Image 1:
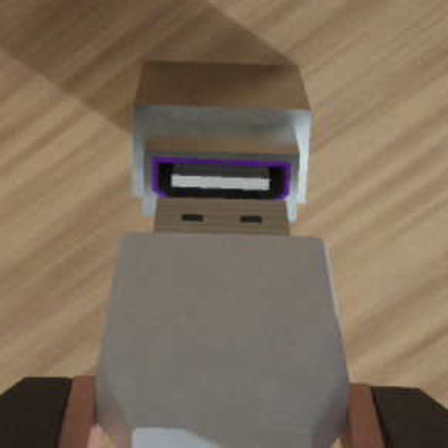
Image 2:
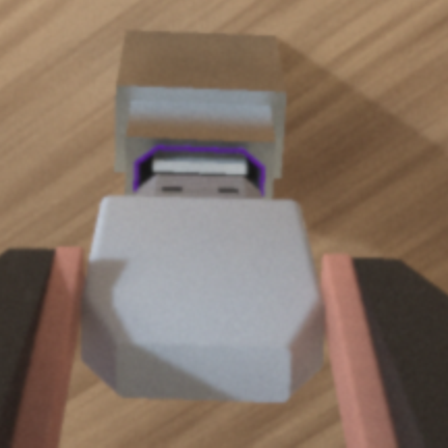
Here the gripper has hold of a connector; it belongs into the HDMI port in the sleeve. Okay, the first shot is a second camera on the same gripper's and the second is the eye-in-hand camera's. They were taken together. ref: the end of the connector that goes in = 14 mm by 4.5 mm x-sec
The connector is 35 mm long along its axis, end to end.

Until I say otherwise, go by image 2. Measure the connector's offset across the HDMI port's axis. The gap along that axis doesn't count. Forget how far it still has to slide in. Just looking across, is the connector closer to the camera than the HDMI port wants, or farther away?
closer
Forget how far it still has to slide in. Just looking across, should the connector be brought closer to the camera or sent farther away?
farther away
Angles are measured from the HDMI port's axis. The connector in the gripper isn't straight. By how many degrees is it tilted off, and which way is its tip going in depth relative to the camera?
7°, tip away from the camera
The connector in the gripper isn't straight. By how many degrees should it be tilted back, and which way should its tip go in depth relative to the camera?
7°, tip toward the camera
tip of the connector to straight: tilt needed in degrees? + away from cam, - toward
-7°
